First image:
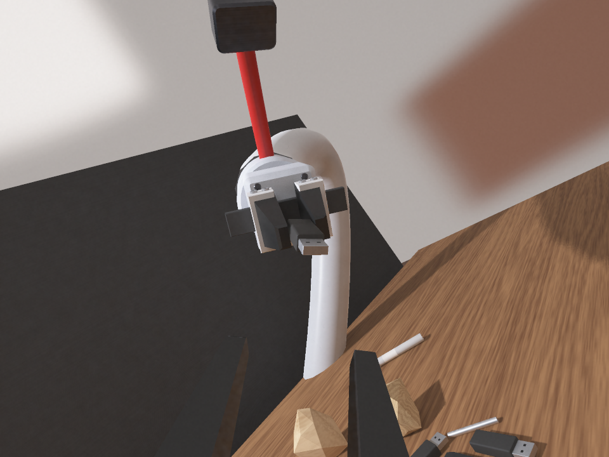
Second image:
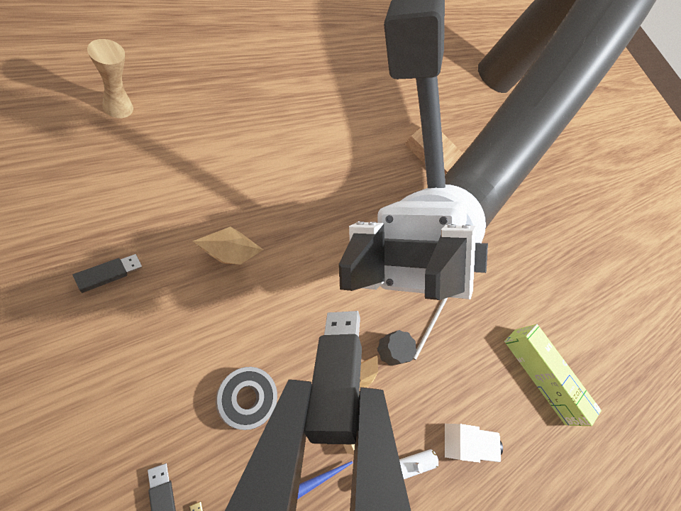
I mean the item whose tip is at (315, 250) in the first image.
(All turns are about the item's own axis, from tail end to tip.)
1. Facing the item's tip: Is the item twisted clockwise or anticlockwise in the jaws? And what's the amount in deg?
clockwise, 14°
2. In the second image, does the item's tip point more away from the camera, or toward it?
away
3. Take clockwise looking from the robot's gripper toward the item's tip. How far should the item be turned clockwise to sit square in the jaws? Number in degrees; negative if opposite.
14
